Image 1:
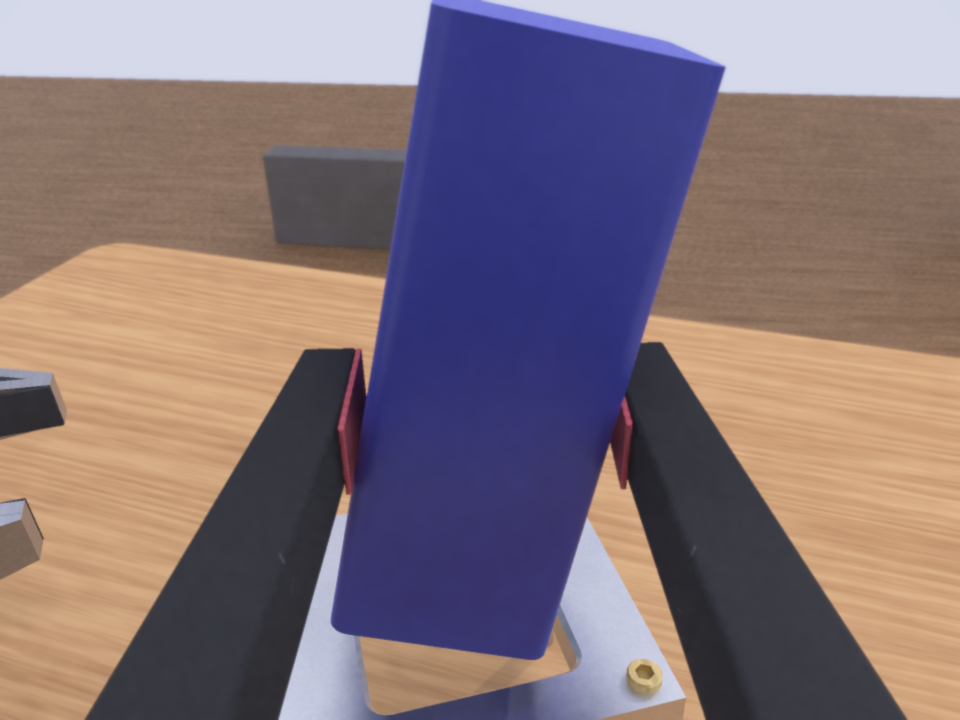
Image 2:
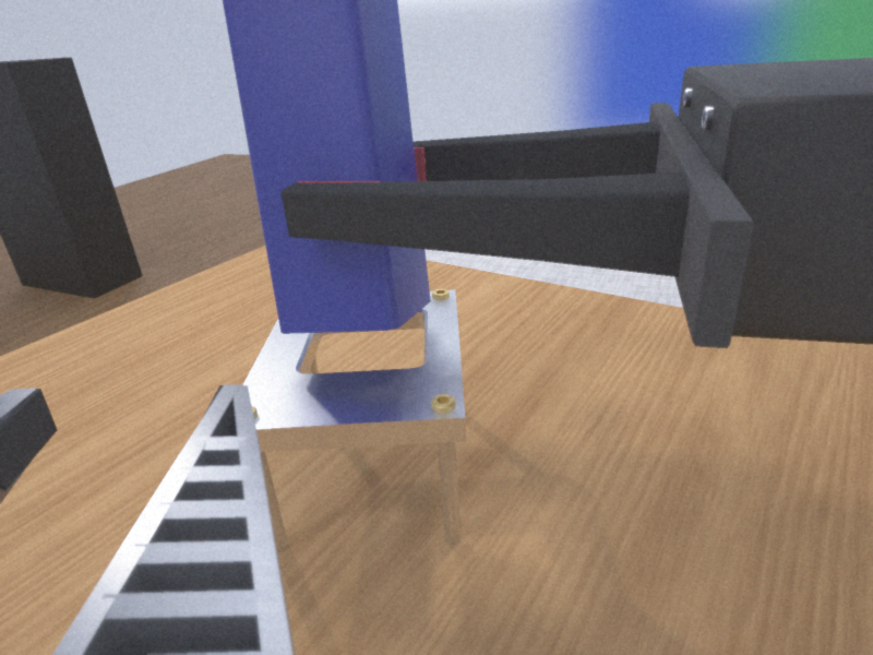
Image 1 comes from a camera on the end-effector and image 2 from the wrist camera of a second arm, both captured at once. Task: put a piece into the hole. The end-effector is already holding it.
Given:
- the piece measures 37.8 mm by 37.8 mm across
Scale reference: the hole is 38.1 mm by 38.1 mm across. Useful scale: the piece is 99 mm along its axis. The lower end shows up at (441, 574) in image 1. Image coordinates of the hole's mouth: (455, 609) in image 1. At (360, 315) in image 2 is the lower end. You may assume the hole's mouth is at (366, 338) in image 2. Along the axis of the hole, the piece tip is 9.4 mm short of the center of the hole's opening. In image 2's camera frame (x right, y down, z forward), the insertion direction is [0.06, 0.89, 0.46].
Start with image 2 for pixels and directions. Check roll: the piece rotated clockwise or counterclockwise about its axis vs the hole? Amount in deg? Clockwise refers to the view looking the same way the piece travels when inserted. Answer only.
14.3° clockwise
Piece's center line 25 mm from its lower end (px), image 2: (349, 237)
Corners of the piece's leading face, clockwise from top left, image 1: (354, 501), (531, 528), (547, 662), (327, 631)
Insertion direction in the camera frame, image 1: [0.02, 0.86, 0.52]
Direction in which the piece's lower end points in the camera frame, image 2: [0.11, 0.97, 0.24]

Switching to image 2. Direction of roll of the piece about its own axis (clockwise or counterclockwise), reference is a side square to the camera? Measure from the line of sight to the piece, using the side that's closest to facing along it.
Clockwise

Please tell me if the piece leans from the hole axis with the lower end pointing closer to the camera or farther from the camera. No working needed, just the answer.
Closer

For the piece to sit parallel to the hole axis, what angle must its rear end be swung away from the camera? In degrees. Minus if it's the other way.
-13.7
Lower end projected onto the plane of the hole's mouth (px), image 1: (443, 609)
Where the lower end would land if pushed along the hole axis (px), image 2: (363, 341)
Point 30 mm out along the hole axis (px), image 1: (449, 490)

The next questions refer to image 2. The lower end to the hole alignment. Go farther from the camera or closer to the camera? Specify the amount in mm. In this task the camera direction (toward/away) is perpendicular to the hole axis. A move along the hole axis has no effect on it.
2 mm farther
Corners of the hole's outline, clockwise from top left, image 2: (319, 315), (425, 309), (423, 365), (296, 372)

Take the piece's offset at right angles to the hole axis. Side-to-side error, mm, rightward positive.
-1 mm

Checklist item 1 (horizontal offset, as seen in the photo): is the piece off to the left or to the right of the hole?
Left
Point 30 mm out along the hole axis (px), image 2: (354, 252)
